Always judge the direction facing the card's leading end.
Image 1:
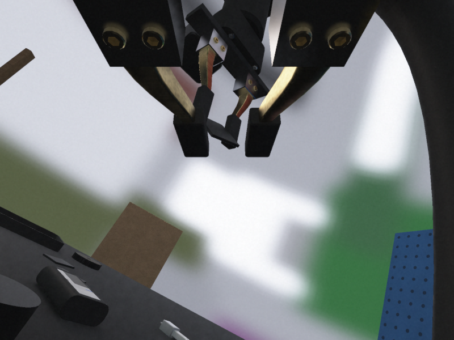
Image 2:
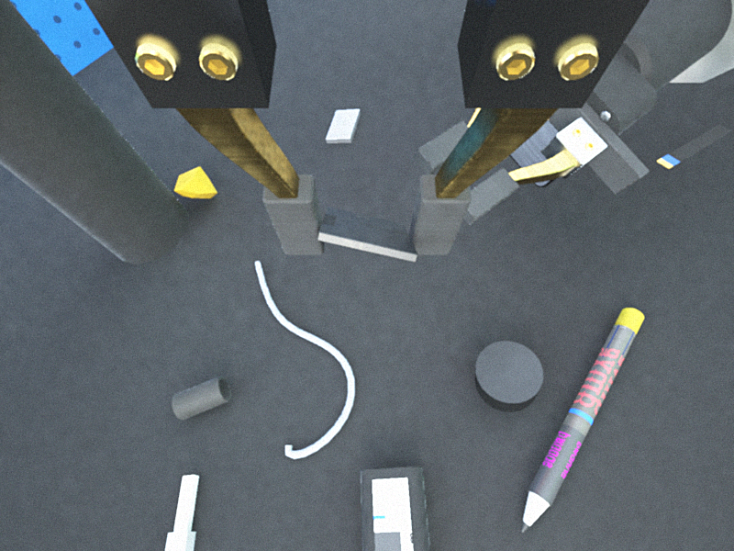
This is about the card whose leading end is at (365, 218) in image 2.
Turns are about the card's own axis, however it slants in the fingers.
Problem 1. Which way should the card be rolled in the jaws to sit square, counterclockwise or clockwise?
Clockwise

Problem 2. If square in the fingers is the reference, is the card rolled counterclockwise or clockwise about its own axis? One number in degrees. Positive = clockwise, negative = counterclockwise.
-14
